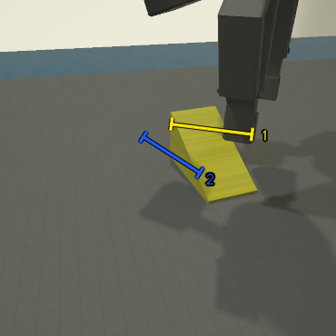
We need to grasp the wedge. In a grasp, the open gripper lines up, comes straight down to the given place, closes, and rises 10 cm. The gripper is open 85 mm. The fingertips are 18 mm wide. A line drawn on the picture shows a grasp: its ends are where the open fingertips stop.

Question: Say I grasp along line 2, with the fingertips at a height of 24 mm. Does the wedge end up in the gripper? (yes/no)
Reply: no
